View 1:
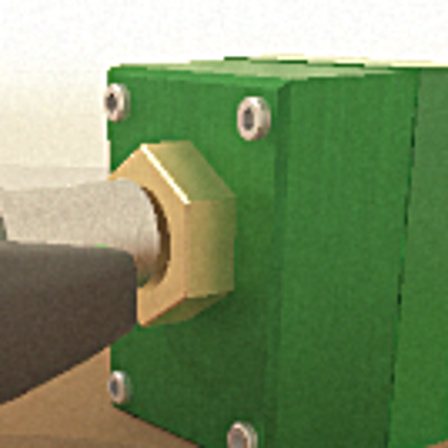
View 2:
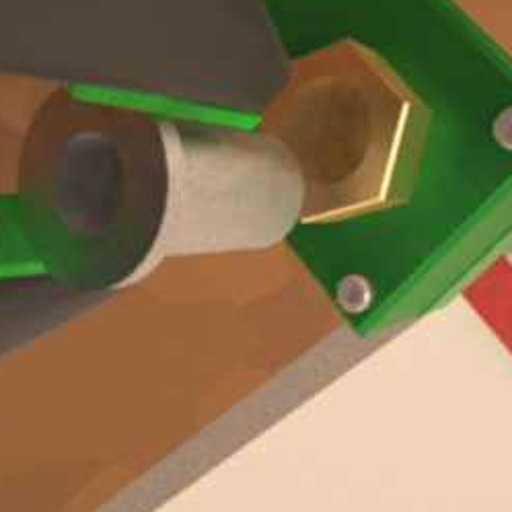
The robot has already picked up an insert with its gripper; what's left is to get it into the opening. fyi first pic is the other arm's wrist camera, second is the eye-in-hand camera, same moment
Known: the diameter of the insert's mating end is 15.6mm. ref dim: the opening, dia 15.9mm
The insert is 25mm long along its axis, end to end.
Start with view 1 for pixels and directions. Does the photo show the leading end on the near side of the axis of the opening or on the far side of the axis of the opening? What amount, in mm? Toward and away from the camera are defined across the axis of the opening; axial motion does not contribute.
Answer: 10.1 mm to the near side
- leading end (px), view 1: (128, 235)
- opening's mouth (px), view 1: (141, 239)
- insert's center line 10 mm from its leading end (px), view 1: (68, 242)
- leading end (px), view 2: (255, 190)
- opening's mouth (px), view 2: (323, 131)
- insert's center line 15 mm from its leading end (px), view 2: (166, 186)
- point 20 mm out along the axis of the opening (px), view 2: (225, 110)
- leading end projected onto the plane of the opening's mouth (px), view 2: (294, 192)
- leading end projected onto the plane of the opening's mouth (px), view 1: (177, 229)
